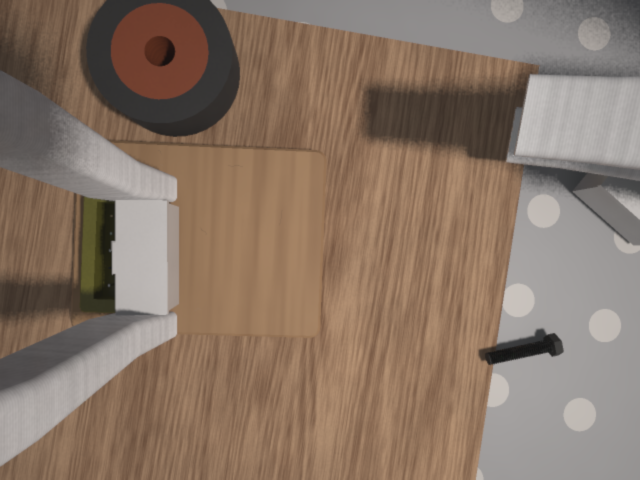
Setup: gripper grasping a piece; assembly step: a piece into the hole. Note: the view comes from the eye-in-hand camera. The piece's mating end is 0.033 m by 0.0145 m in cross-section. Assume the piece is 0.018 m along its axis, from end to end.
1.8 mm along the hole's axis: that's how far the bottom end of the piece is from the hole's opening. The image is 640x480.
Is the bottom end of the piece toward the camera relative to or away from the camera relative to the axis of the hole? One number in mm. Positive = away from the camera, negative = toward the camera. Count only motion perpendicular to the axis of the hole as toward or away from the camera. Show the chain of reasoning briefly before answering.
Leading end at (157, 255), hole at (117, 251)
Gap along the axis ≈ 1.8 mm
Pushed straight in, it lands at (159, 255)
Its miss has a component of 41.3 px toward the camera
Scale that way ≈ 2.96 px/mm
Offset = 41.3 / 2.96 = 14.0 mm
=> -14.0
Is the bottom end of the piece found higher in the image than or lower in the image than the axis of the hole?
Lower
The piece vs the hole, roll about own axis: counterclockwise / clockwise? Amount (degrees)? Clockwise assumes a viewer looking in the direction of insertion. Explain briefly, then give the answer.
Across its leading end, its midline runs from (157, 206) to (157, 303)
Matched to the hole, that would run from (159, 206) to (155, 303)
So it's rolled about 2° counterclockwise
=> Counterclockwise, 2°
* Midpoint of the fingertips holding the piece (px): (151, 256)
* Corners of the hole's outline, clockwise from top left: (96, 201), (141, 203), (137, 300), (93, 299)
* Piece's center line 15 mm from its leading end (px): (144, 257)
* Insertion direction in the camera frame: [-0.05, 0.00, 1.00]
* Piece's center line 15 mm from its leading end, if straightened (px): (142, 257)
